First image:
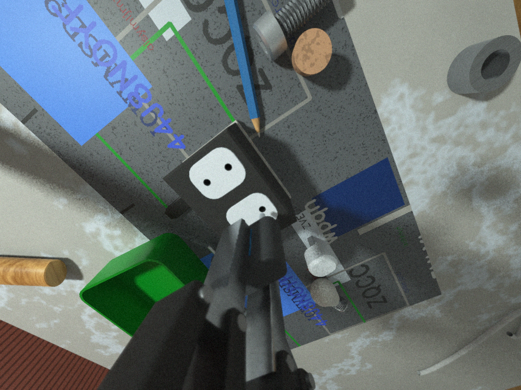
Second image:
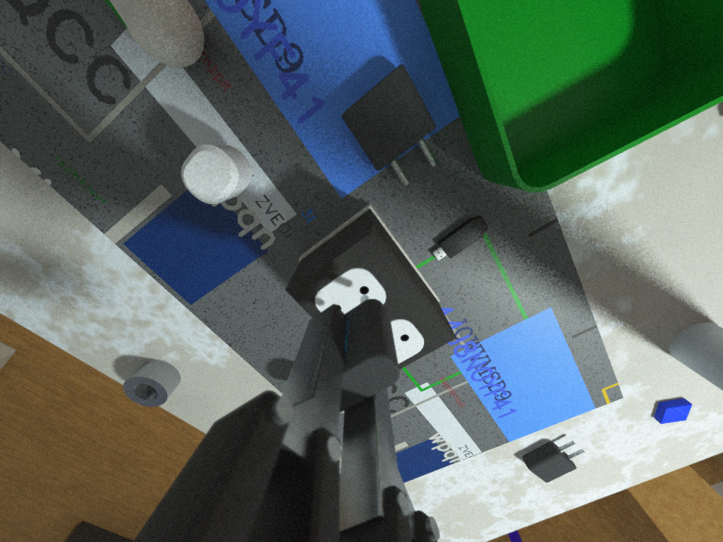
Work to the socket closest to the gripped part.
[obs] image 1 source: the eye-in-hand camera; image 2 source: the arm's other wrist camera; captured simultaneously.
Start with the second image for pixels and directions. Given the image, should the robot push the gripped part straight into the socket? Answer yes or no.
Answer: Yes. It's lined up and straight, so slide it straight in.
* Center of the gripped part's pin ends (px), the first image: (251, 221)
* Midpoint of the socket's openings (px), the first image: (252, 215)
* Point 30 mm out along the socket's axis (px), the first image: (250, 240)
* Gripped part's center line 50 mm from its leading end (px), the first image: (247, 278)
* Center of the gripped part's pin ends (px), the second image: (349, 307)
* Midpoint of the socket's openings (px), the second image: (350, 299)
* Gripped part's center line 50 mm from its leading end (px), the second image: (344, 386)
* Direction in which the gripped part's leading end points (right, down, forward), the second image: [-0.01, -0.41, 0.91]
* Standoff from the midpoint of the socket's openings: 8.4 mm
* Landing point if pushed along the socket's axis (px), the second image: (350, 299)
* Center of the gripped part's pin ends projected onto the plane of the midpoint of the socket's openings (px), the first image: (251, 215)
